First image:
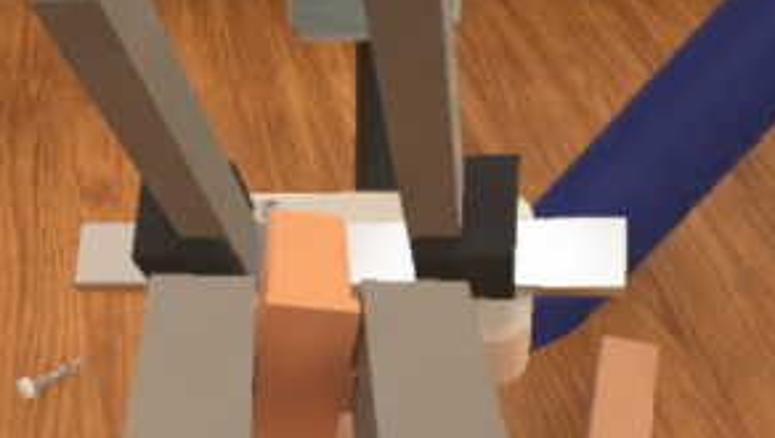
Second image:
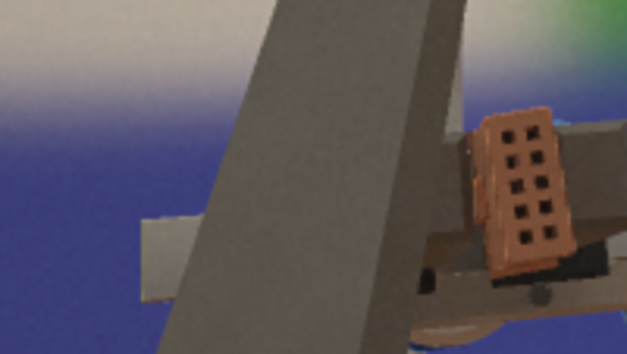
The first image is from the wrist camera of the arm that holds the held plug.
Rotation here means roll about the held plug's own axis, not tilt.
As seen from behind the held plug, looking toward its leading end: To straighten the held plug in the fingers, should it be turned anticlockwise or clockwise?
Anticlockwise
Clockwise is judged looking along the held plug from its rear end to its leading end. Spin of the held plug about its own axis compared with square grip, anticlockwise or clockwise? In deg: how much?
5° clockwise
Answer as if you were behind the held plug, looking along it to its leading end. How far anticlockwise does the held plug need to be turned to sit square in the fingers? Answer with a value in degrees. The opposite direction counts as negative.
5
